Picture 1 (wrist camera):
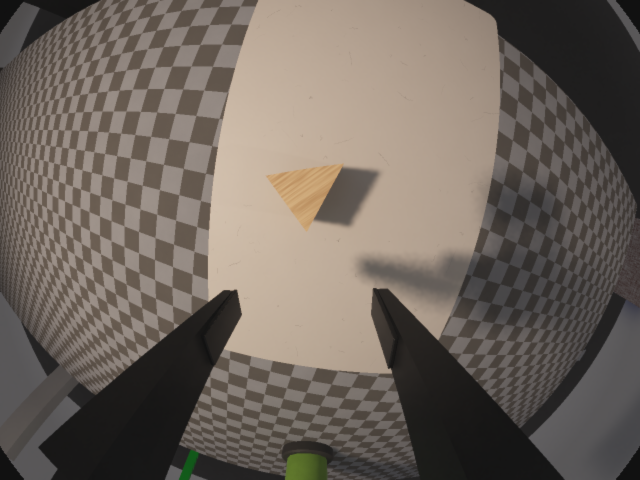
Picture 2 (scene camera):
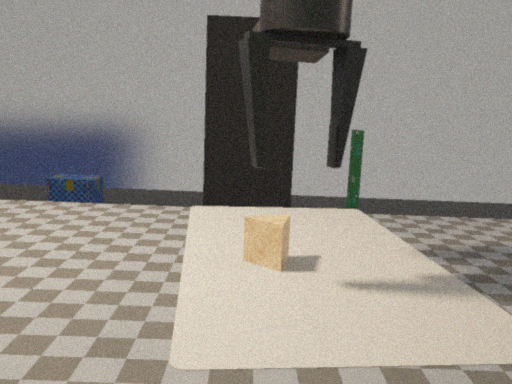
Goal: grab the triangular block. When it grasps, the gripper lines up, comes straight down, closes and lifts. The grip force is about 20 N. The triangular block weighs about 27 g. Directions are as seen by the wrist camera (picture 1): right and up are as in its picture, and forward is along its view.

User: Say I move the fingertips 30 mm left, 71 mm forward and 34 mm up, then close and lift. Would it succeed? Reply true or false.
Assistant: false
